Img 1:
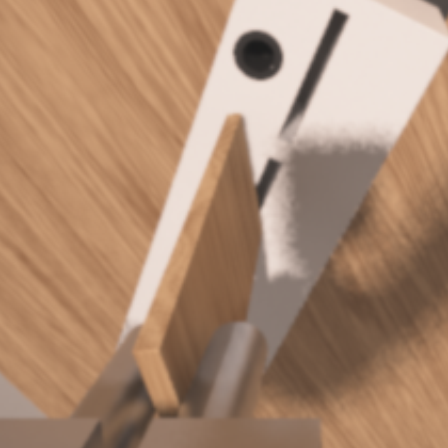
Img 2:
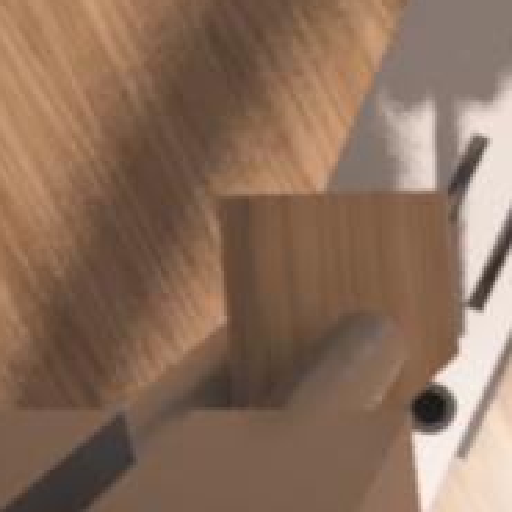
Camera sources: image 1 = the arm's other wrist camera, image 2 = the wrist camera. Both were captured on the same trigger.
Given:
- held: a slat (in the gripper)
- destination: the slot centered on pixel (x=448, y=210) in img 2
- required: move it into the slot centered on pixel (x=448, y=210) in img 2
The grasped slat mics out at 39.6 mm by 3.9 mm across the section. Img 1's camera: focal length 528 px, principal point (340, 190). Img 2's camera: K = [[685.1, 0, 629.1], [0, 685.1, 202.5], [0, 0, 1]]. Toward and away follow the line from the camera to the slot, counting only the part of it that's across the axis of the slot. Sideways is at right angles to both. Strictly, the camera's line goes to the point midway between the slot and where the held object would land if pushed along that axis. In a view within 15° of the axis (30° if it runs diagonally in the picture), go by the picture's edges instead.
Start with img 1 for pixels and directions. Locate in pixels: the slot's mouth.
(252, 211)
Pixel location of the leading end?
(246, 175)
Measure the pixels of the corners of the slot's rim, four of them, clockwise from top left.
(268, 156), (283, 162), (238, 259), (225, 254)
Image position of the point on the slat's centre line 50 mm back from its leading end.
(215, 292)
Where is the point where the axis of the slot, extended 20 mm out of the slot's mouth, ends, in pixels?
(237, 248)
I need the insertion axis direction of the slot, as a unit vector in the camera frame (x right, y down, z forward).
[0.07, -0.49, 0.87]
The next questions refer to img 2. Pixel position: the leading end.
(446, 272)
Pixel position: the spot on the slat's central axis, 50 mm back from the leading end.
(360, 310)
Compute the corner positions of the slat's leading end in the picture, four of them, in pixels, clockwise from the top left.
(432, 190), (448, 189), (461, 353), (445, 354)
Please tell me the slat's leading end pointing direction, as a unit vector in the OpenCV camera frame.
[0.02, -0.03, 1.00]
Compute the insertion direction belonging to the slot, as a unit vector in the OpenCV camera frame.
[-0.07, -0.07, 1.00]
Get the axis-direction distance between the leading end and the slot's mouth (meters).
0.004 m
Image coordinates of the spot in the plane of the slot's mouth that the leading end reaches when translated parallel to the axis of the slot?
(449, 270)
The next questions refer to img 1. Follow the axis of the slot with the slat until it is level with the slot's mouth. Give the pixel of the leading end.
(248, 169)
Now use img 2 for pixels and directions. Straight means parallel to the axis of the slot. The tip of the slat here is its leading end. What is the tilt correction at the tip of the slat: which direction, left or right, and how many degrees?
Left, 5.1°
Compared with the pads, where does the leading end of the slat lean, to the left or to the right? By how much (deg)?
Right, 1.1°
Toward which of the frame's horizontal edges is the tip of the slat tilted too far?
Toward the bottom edge
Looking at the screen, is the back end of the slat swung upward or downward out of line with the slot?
upward
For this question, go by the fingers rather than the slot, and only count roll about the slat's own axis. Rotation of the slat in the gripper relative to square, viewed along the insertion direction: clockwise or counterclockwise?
Counterclockwise
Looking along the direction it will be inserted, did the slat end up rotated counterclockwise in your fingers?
Yes
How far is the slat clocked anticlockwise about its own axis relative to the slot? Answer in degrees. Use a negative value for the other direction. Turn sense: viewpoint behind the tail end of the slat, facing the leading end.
28.8
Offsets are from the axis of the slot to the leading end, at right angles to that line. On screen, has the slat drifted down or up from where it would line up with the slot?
Down
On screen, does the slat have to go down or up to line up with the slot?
Up
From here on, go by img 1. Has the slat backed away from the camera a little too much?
No
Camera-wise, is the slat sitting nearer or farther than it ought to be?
nearer
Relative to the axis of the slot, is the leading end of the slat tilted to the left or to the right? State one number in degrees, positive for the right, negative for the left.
-5.6
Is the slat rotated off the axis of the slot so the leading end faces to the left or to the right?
Left
